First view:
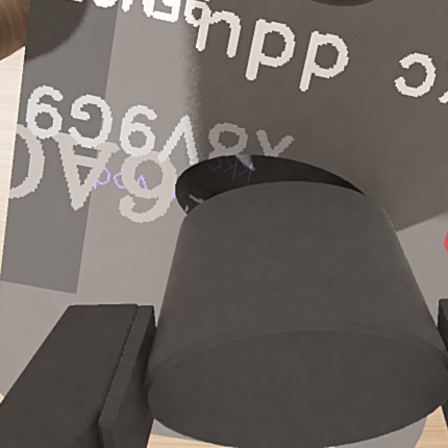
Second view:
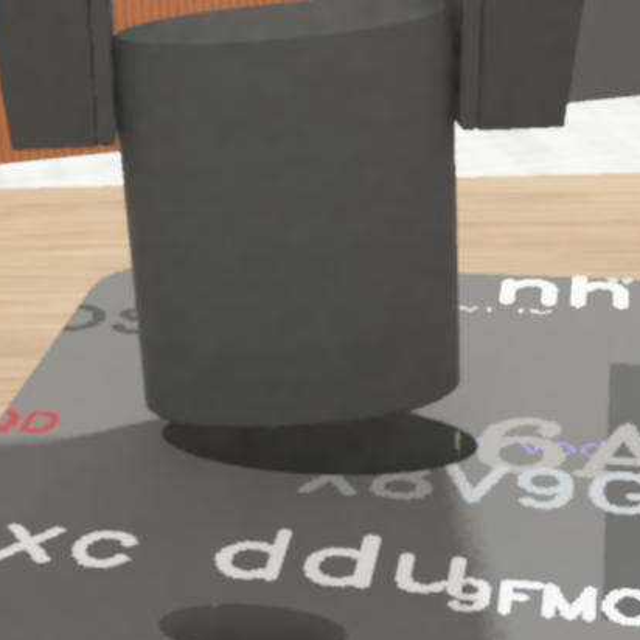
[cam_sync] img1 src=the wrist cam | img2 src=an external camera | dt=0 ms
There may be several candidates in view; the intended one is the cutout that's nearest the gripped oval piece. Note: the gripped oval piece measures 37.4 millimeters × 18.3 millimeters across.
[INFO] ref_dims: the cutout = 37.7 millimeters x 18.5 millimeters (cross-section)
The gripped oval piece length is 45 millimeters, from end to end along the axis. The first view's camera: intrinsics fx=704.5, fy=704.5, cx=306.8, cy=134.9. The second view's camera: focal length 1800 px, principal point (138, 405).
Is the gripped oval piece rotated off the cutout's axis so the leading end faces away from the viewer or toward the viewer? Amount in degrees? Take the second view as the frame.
0 deg
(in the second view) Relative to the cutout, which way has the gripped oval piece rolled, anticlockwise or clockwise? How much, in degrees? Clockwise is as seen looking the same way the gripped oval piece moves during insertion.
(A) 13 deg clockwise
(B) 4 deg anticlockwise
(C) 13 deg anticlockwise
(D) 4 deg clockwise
C
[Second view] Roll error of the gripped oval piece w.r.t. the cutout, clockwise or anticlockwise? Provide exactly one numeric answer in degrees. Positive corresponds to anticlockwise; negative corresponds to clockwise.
13
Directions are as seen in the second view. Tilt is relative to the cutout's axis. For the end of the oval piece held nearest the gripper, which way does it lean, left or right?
left
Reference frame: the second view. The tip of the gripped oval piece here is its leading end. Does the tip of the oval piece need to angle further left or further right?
Further left
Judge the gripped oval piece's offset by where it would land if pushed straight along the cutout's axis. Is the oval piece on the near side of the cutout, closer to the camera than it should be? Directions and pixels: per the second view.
No
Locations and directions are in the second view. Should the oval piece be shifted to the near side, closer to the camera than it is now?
Yes
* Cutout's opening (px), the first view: (277, 205)
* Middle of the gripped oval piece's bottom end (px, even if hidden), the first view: (285, 227)
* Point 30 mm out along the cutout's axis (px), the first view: (275, 287)
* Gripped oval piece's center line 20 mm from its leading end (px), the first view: (291, 284)
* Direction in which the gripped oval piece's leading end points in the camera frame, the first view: [-0.07, -0.30, 0.95]
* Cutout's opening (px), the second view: (317, 437)
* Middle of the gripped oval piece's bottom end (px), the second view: (302, 397)
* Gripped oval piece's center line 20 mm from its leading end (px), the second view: (292, 238)
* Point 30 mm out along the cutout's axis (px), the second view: (313, 197)
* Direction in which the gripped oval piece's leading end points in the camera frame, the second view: [0.09, 0.90, 0.42]
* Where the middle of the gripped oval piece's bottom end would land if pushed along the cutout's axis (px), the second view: (303, 429)
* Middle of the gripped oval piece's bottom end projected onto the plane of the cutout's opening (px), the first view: (285, 217)
